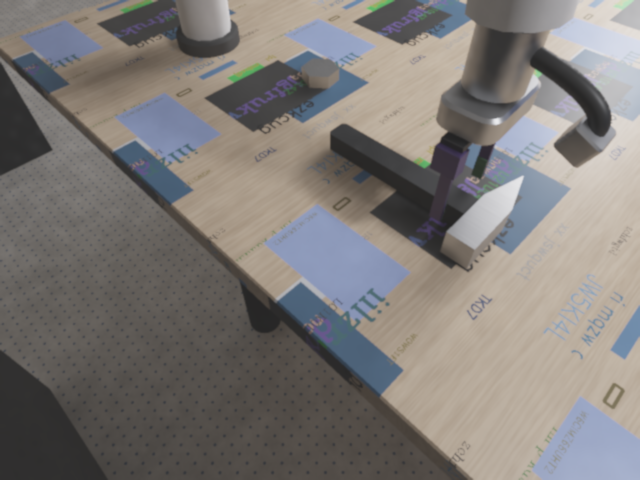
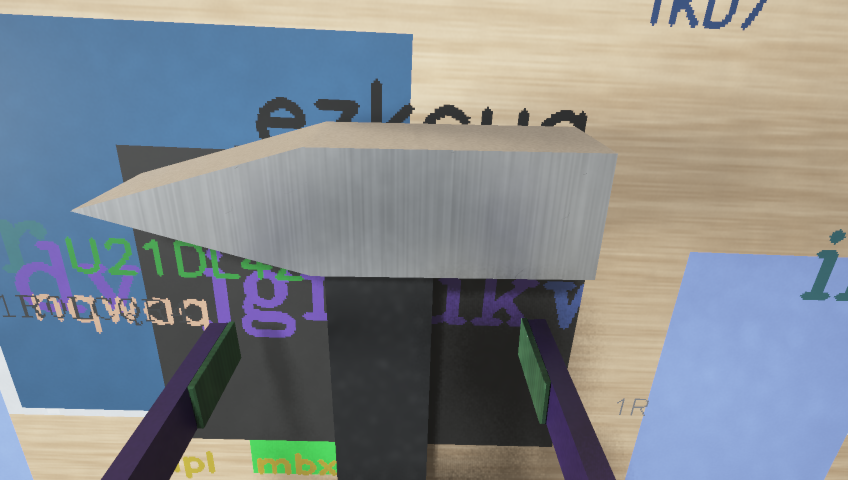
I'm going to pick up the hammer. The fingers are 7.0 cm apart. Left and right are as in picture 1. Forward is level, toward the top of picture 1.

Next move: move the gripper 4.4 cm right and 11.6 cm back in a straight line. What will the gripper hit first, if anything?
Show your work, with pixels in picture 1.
Path of the gripper's tip: (457, 196) to (537, 299)
Height above the table: 2.4 cm to 2.4 cm
After 1.5 cm, a finger hits the hammer at (448, 230).
Answer: The hammer
